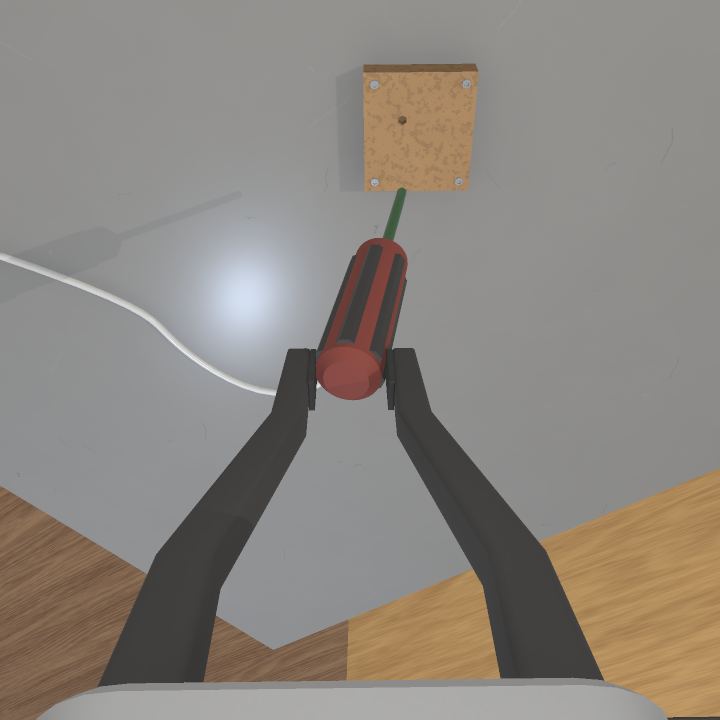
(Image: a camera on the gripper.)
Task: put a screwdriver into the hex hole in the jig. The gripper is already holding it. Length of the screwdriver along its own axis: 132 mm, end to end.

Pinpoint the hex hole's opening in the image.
x=402, y=120
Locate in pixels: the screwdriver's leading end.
x=402, y=191
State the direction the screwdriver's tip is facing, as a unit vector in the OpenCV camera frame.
[0.16, -0.60, 0.78]
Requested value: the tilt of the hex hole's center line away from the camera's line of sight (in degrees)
19
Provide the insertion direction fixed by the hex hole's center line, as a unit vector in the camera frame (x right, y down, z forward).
[0.01, -0.63, 0.78]
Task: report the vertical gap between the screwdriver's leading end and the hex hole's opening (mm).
69.2
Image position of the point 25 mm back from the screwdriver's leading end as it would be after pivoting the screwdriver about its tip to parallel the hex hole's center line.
x=404, y=218
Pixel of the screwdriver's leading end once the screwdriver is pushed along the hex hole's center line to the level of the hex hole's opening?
x=397, y=134
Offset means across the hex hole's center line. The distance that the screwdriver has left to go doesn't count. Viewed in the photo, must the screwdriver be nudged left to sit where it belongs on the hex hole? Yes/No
No
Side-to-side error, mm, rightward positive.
-2.9 mm
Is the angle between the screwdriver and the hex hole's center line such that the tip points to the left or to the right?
right
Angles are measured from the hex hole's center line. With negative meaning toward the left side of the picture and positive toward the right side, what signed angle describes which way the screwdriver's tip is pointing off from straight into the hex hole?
+8°
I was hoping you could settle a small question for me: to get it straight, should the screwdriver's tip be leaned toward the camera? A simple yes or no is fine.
Yes
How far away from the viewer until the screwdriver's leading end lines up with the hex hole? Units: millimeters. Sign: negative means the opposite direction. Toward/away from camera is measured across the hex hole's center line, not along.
-6.8
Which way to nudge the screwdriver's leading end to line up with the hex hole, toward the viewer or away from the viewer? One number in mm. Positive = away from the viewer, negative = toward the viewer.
-6.8
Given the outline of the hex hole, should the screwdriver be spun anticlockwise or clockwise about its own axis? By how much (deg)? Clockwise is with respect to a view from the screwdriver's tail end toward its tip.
1 degree anticlockwise
